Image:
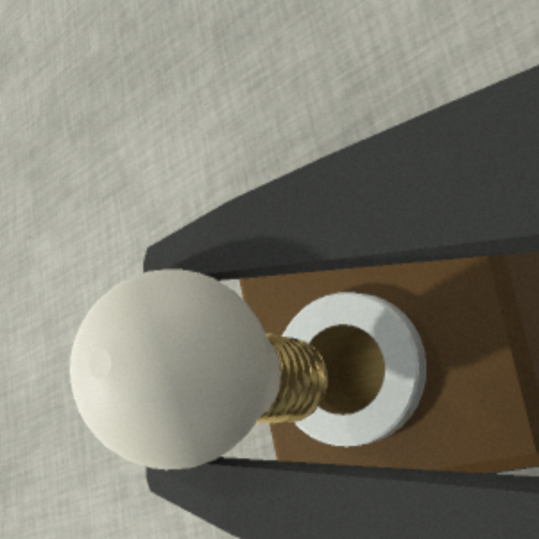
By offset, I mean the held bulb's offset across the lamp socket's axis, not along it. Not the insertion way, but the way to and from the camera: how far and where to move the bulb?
3 mm closer to the camera
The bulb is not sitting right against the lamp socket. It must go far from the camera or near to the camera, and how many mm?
Near to the camera, by 3 mm.
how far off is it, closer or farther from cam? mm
farther, 3 mm
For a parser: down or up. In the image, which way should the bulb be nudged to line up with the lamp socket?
up
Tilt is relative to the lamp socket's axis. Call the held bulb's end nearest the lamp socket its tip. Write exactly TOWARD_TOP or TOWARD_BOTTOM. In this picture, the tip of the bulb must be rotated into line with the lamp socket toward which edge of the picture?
TOWARD_TOP
